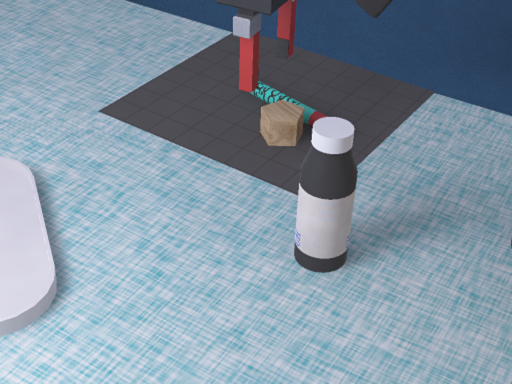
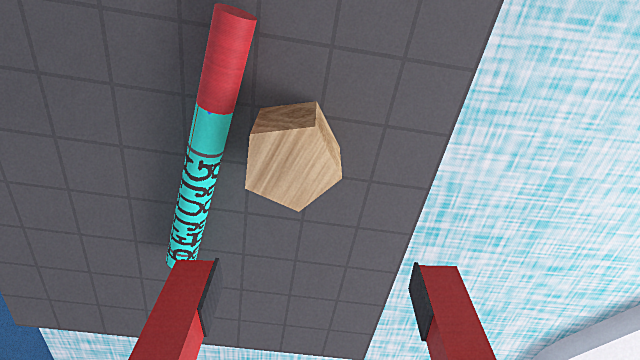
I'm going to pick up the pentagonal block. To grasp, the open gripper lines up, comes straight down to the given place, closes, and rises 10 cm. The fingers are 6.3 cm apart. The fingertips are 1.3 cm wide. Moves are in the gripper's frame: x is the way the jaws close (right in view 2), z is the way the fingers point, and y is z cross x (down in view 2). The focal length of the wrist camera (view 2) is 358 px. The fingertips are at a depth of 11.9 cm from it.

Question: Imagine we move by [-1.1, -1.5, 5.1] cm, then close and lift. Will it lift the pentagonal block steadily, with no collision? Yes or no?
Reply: Yes

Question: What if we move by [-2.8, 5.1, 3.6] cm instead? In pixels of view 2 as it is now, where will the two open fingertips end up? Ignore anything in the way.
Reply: [196, 288] and [323, 291]

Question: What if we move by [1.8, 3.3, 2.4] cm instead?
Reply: [285, 284] and [428, 287]

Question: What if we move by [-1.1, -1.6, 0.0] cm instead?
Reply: [179, 232] and [383, 237]

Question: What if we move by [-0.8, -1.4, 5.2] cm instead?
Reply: [228, 158] and [373, 161]

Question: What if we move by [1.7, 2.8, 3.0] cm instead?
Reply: [283, 267] and [424, 270]

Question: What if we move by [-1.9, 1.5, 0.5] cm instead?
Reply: [180, 287] and [351, 290]
